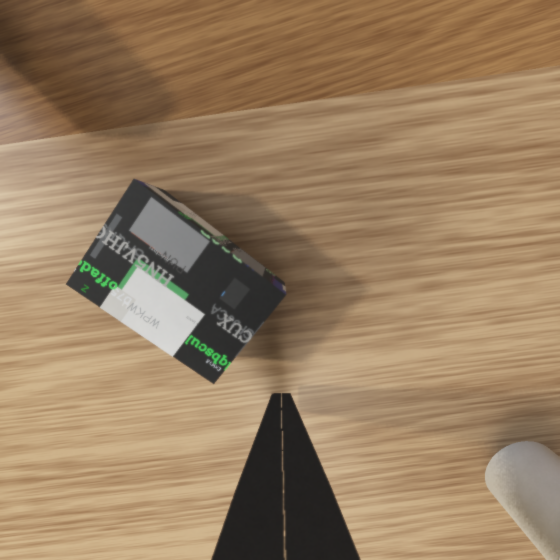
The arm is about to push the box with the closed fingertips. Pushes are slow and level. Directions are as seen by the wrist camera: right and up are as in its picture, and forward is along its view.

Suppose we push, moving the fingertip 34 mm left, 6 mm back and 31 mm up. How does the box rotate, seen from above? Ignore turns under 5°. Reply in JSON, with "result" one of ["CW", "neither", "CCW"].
{"result": "CW"}

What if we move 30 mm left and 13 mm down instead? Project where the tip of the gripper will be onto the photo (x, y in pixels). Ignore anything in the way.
(218, 432)
